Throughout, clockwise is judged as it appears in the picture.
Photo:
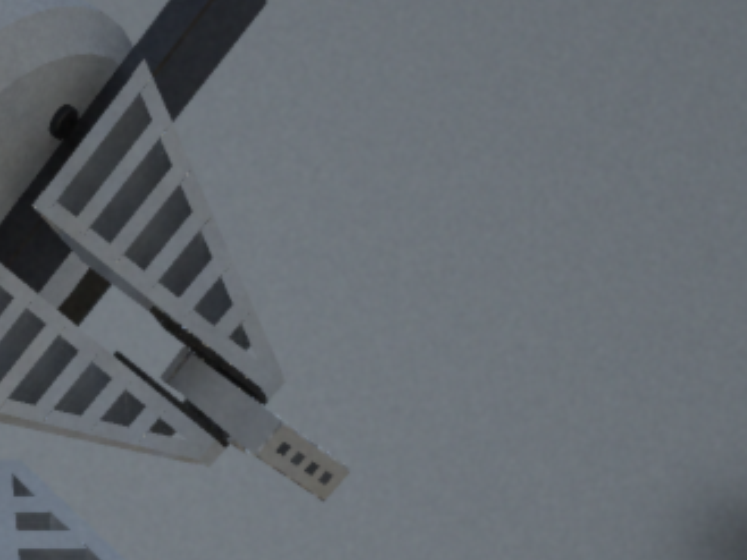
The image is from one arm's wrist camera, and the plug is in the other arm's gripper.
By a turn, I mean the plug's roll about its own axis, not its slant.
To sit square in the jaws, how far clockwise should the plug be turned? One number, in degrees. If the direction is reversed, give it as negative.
5
